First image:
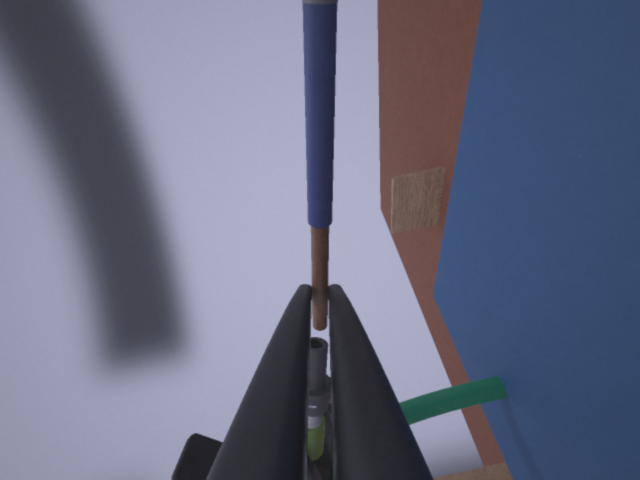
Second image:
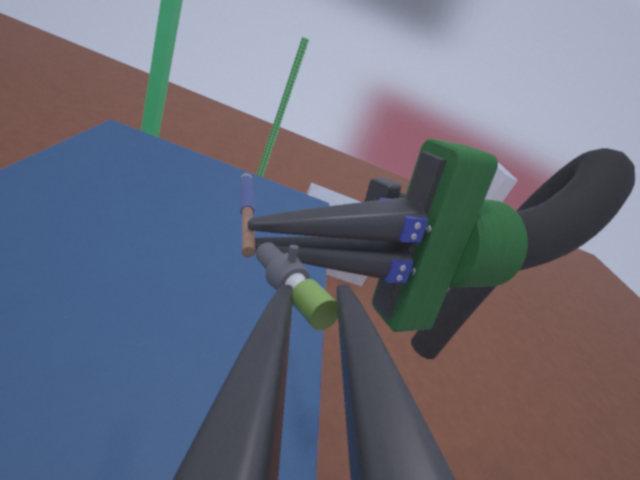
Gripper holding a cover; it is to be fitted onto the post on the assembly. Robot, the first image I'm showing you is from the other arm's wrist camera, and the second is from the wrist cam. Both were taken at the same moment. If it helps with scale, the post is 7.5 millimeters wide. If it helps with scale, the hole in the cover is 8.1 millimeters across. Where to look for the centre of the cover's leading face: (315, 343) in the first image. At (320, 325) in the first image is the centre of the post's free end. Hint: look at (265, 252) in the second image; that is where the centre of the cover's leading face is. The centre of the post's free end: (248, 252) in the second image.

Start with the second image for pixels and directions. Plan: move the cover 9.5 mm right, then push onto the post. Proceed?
Not yet. That move goes the wrong way. Swing the cover's tail end 20° left, pivoting on its leading end. Shift the cover 9.5 mm left. Then slide it straight on.
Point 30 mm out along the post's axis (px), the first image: (320, 361)
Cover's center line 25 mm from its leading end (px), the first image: (312, 387)
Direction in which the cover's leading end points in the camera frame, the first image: [0.06, -0.95, -0.30]
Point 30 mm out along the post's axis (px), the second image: (249, 280)
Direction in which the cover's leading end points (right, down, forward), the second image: [-0.50, -0.39, 0.77]
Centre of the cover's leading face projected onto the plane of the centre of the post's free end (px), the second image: (265, 250)
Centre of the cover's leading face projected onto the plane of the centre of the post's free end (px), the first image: (315, 340)
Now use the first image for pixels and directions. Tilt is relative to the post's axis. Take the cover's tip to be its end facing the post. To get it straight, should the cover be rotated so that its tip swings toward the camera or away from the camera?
Toward the camera
